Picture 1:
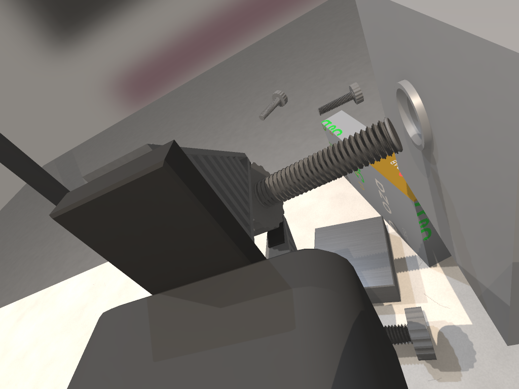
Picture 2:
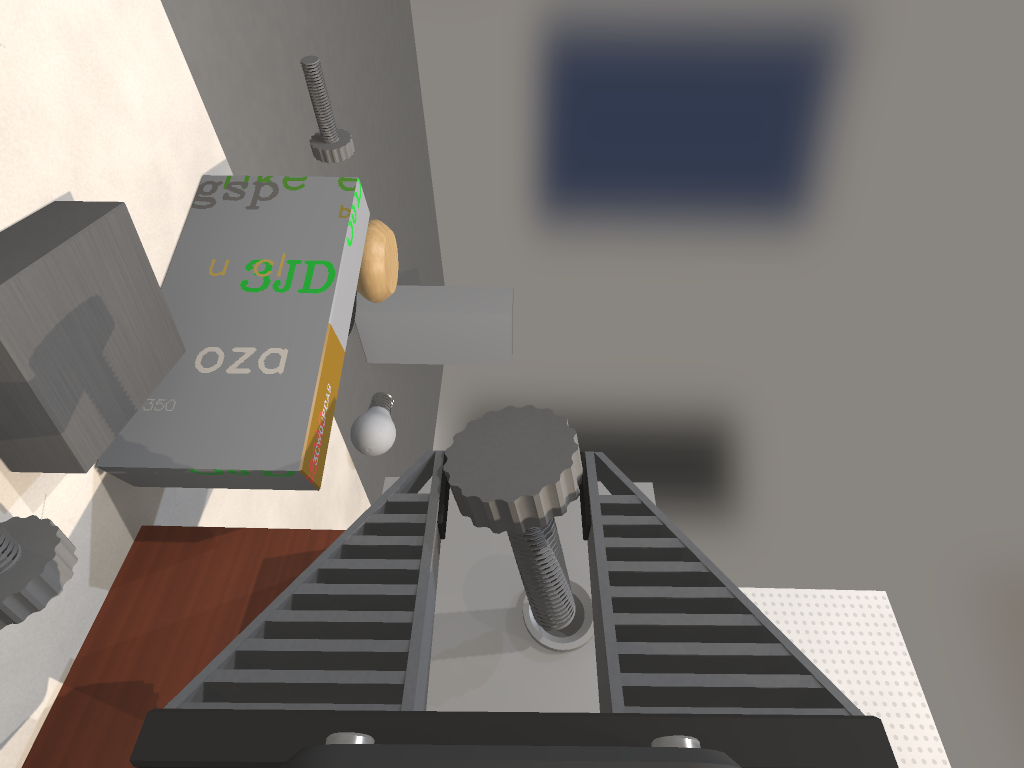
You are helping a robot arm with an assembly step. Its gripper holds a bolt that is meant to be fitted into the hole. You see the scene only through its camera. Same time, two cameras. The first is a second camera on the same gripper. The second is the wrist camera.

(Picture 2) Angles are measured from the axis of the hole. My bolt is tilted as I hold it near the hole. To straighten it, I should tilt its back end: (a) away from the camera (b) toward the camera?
b
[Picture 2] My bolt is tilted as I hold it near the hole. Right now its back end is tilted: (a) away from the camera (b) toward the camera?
a
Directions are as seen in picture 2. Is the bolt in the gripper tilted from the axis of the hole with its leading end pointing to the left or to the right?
right
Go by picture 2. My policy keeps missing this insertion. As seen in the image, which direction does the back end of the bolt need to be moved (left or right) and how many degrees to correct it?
Right, 13.2 degrees
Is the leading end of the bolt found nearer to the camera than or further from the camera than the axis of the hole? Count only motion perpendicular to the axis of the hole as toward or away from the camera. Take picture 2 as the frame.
nearer
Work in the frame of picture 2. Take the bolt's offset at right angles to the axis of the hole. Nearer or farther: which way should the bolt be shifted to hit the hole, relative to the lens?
Farther
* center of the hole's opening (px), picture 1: [408, 117]
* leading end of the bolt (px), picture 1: [395, 134]
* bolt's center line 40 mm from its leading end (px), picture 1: [271, 191]
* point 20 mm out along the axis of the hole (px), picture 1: [331, 148]
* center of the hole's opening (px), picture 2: [561, 609]
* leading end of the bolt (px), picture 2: [554, 611]
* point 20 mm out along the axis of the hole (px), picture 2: [567, 573]
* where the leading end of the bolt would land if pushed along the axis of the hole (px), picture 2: [553, 618]
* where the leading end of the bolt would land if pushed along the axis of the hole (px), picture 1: [412, 127]
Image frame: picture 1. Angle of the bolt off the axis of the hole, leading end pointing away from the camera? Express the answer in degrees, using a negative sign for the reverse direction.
-15.2
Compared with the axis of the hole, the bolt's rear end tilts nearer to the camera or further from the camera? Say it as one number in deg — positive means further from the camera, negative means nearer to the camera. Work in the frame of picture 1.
+15.2
